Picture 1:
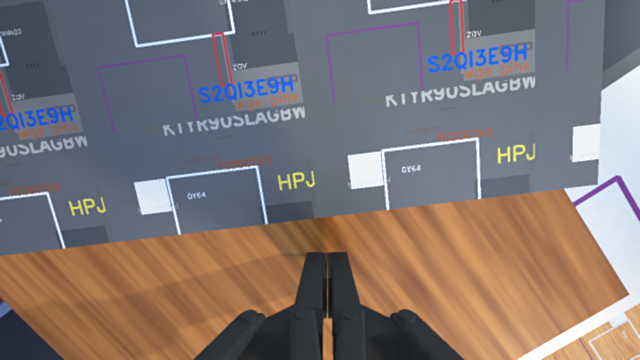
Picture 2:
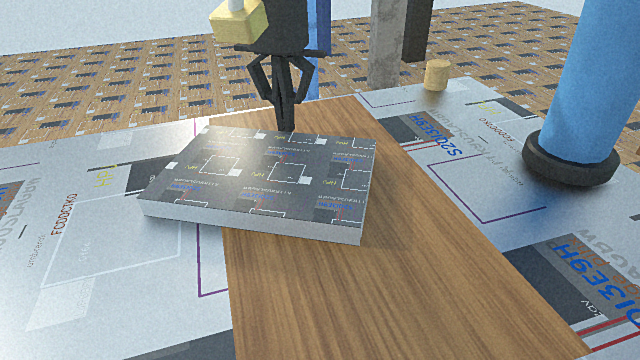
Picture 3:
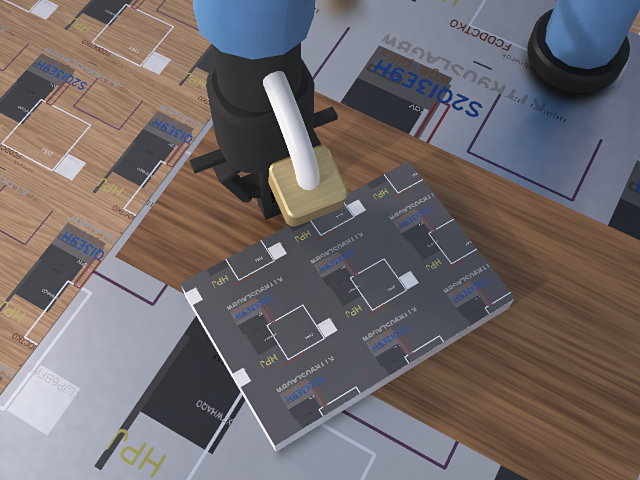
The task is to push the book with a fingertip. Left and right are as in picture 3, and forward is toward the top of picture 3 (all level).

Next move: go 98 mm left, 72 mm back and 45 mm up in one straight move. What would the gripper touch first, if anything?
Nothing
